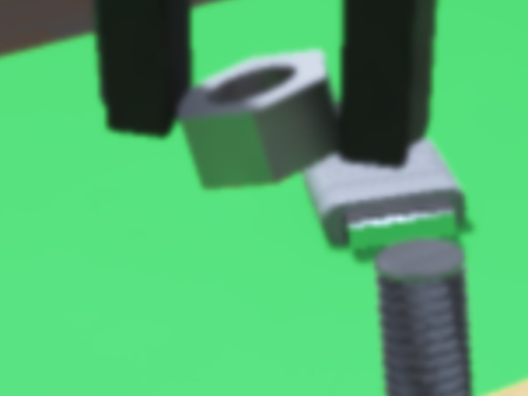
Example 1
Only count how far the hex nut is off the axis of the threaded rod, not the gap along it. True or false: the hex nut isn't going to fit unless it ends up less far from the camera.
True
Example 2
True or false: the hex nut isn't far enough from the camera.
False
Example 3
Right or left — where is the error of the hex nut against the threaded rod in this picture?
Left
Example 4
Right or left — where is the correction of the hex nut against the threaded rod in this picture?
Right
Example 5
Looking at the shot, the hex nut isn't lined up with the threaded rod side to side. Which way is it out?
Left
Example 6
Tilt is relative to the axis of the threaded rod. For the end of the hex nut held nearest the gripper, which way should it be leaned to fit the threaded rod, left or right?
right
